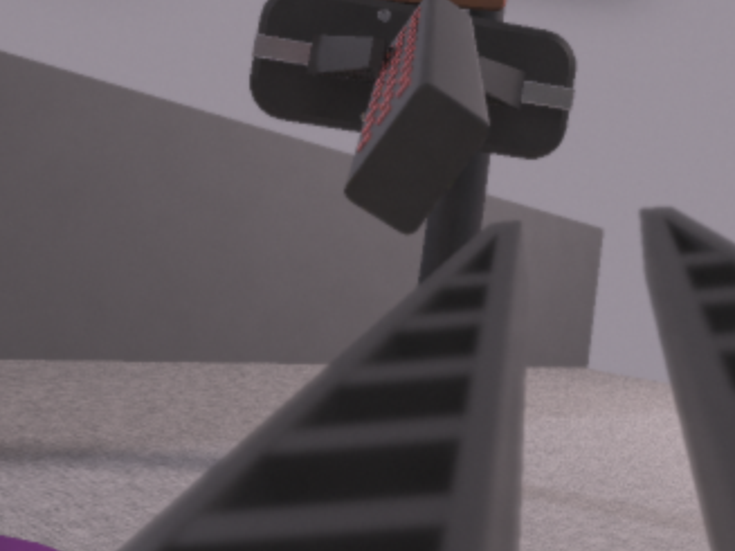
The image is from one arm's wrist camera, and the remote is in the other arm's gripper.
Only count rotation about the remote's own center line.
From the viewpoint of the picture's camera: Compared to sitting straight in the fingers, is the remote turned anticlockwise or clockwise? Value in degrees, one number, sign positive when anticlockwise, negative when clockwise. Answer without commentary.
-25.4

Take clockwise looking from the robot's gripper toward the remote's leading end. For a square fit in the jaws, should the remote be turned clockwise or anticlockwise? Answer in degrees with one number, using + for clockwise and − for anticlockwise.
25.4

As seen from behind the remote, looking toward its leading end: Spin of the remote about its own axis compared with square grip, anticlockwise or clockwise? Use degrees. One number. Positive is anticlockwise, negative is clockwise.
25.4

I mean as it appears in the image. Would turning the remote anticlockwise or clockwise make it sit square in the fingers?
anticlockwise
